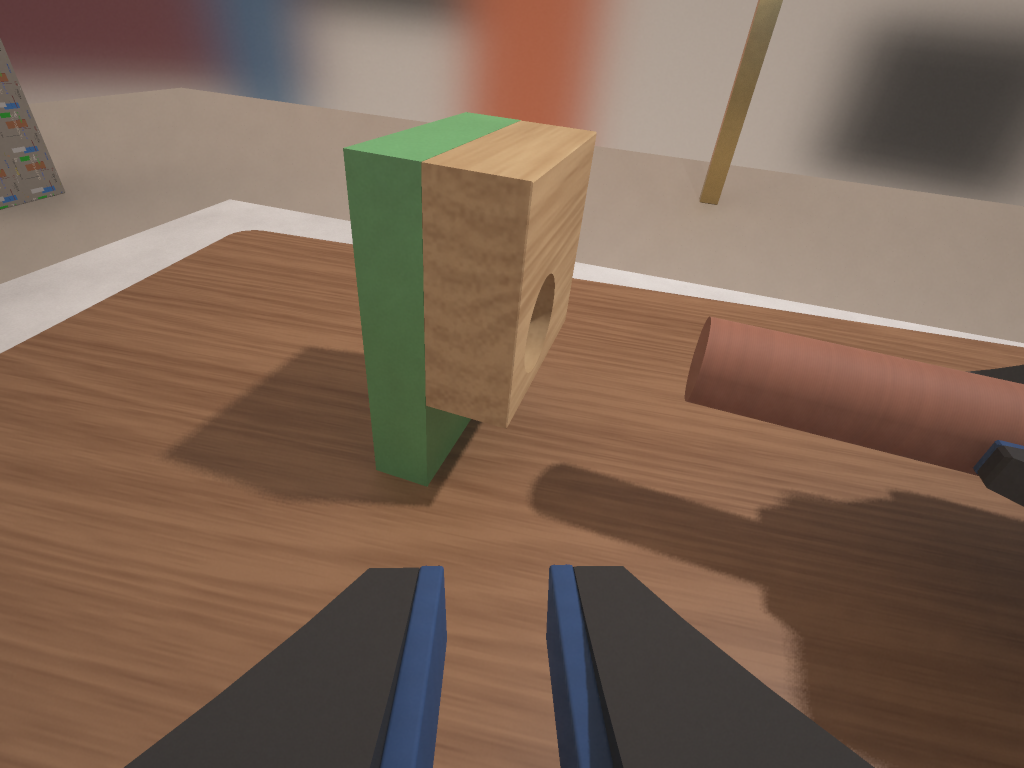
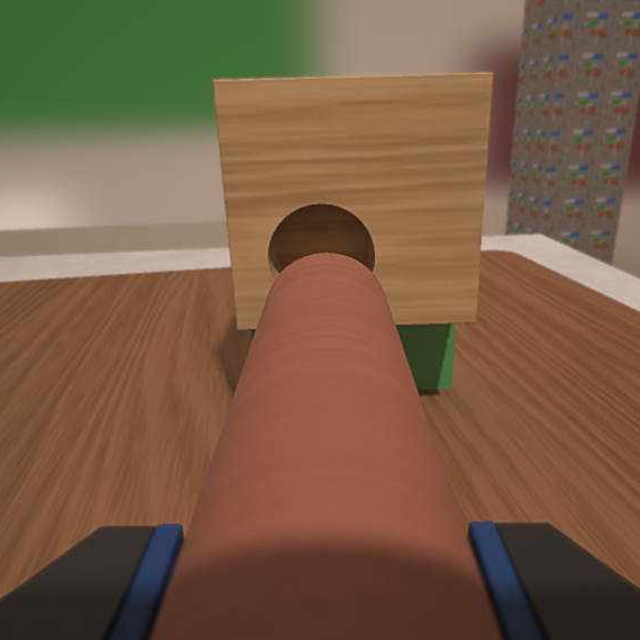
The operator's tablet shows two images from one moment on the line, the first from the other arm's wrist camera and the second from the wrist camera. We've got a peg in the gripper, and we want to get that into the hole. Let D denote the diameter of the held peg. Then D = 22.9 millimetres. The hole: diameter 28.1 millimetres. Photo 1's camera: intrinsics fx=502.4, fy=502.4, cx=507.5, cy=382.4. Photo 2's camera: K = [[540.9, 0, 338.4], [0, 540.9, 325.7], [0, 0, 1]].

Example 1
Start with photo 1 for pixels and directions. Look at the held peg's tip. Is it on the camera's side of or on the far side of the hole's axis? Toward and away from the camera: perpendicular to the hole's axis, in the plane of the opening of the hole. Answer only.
Far side
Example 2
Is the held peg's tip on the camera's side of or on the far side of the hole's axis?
Far side
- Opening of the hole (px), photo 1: [540, 324]
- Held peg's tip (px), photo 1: [697, 359]
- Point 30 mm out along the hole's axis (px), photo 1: [648, 349]
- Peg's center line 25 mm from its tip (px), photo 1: [799, 383]
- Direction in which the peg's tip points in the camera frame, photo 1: [-0.94, -0.25, 0.22]
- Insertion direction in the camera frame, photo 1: [-0.94, -0.25, 0.22]
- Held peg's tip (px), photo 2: [326, 312]
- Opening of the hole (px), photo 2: [321, 258]
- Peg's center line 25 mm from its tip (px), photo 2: [326, 369]
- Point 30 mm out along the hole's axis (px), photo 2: [320, 292]
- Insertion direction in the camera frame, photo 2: [-0.02, -0.36, 0.93]
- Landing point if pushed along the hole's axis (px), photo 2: [326, 258]
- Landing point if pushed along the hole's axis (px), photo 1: [541, 322]
